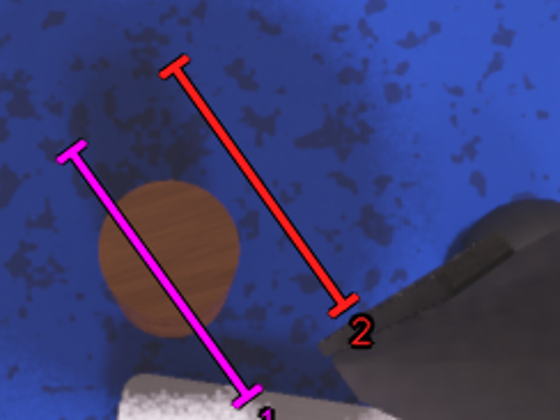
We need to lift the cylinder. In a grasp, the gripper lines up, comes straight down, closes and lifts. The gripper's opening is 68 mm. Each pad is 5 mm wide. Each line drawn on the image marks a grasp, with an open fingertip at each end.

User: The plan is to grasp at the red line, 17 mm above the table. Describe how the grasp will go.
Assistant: The fingers miss it, and close on air.
